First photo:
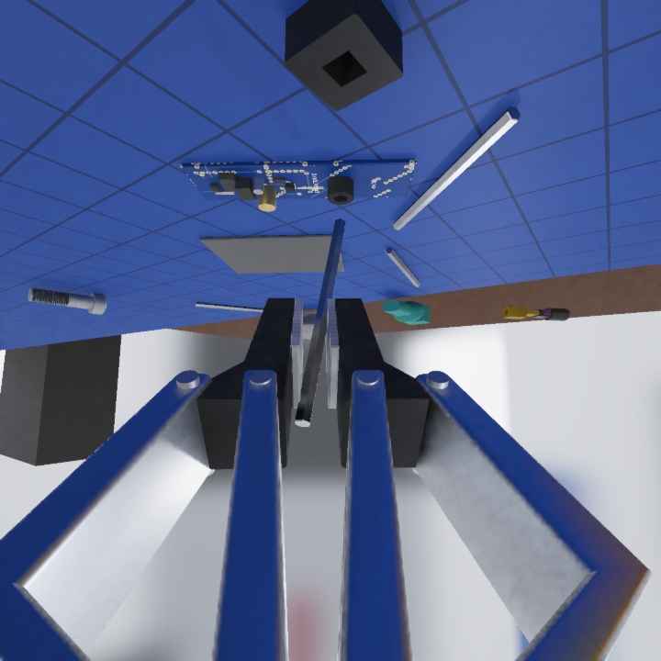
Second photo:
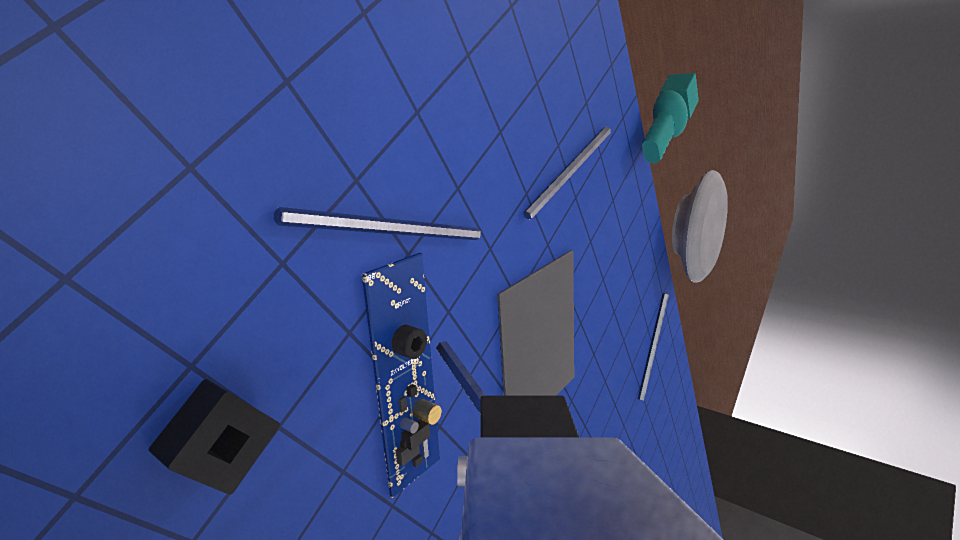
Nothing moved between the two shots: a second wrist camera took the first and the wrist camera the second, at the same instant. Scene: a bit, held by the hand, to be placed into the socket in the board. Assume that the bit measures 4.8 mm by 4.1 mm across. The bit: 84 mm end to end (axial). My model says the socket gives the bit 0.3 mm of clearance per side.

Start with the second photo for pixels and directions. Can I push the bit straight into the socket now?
Not yet. Tilt the bit's rear end 21 degrees up in the image and 20 degrees farther from the camera, pivoting on its tip. Twist it 5 degrees counterclockwise, as seen from its rear end. Shift the bit 2 mm down in the image and 3 mm closer to the camera. Then guide it straight in.
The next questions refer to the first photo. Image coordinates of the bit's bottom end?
(340, 222)
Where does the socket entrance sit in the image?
(340, 199)
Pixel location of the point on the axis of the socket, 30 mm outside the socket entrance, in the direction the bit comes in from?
(340, 274)
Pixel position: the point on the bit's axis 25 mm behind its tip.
(331, 268)
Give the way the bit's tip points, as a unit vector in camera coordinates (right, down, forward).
[0.14, -0.81, 0.58]
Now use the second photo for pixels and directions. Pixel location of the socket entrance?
(417, 344)
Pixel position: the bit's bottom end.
(442, 346)
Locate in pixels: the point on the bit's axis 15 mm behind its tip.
(459, 371)
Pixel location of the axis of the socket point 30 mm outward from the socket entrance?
(489, 369)
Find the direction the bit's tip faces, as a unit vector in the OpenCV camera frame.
[-0.41, -0.38, 0.83]
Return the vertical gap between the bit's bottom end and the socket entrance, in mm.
8
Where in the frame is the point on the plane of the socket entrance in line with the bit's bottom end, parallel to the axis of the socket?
(424, 340)
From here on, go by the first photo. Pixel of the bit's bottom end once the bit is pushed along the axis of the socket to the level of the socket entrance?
(340, 203)
